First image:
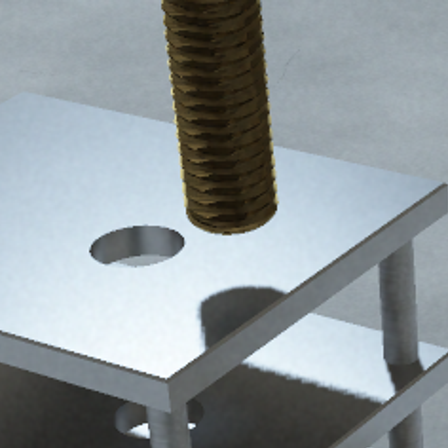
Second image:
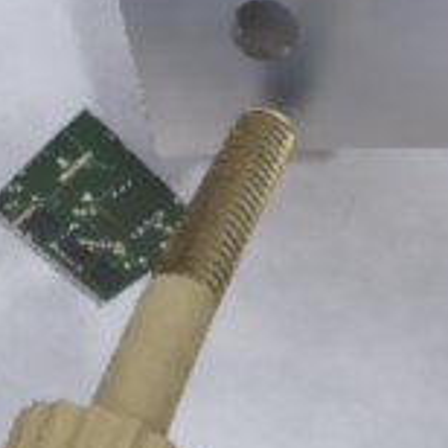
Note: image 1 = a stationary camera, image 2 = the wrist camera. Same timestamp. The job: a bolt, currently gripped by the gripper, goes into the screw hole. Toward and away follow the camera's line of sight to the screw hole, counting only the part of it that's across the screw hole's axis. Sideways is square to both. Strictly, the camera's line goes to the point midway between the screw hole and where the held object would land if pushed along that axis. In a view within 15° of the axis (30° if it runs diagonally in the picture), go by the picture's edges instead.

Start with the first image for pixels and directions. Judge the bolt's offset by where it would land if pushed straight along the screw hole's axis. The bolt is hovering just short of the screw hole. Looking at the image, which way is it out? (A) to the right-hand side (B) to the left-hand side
A
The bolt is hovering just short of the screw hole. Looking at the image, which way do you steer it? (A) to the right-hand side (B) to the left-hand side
B
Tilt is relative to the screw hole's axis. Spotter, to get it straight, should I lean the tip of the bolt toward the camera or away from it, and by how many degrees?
Toward the camera, 8°
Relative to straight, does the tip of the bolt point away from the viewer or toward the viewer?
away
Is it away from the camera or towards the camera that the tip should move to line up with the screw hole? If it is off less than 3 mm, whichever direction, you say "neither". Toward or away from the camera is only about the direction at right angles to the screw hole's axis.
away
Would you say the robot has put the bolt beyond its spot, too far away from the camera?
No
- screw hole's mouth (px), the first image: (137, 246)
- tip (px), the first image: (232, 210)
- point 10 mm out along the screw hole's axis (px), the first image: (128, 175)
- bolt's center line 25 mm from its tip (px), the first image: (214, 31)
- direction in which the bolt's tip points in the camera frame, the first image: [0.06, 0.74, 0.67]
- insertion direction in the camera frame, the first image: [0.07, 0.83, 0.56]
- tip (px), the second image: (266, 132)
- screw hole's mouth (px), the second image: (264, 30)
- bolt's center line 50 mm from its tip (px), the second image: (154, 357)
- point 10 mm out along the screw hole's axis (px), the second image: (247, 56)
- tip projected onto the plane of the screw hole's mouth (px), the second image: (277, 108)
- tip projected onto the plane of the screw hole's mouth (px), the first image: (237, 270)
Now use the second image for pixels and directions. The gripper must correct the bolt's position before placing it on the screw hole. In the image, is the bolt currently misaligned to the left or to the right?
To the right
